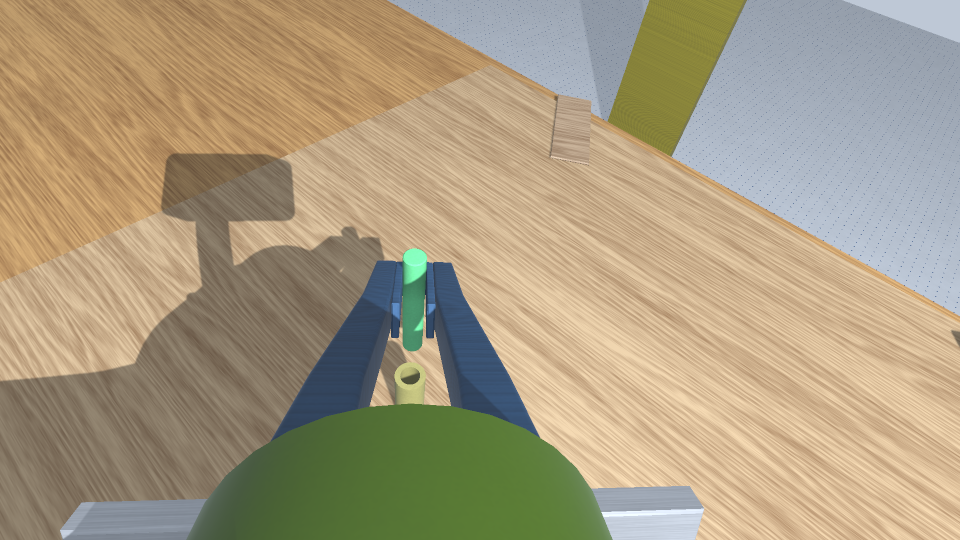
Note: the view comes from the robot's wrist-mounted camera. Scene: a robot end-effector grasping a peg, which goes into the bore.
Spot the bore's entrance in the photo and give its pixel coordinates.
[410, 375]

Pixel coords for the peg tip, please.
[412, 343]

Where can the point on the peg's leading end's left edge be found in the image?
[403, 343]

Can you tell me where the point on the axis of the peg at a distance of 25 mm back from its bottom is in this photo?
[413, 307]

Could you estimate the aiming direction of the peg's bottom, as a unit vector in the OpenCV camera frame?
[-0.11, 0.65, 0.75]

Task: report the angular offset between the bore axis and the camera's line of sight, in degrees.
29.2

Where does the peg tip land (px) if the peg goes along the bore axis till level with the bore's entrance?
[412, 360]

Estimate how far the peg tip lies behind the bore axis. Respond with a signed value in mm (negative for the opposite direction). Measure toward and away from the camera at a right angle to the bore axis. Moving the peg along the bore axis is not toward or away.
8

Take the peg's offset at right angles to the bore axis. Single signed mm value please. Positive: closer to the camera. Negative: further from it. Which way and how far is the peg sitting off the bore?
-8

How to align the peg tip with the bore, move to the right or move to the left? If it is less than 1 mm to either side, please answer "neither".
neither
